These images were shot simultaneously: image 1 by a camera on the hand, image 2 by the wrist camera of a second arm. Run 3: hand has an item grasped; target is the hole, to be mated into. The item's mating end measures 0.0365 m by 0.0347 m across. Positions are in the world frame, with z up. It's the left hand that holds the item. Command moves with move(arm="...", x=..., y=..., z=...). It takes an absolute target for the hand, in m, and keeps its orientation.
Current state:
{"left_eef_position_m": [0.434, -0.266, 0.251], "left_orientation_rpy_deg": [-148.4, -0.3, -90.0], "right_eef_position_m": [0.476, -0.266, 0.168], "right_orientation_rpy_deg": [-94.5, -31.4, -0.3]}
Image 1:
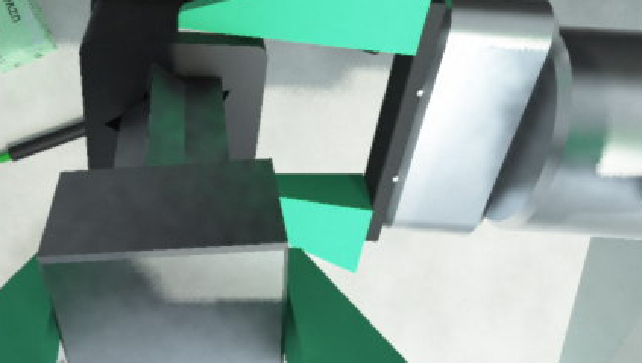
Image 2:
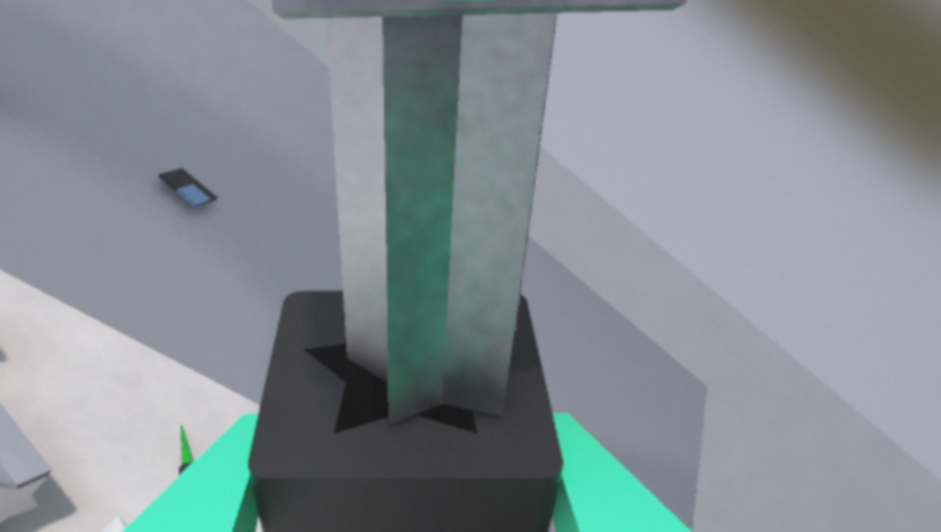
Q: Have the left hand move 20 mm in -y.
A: move(arm="left", x=0.434, y=-0.286, z=0.251)
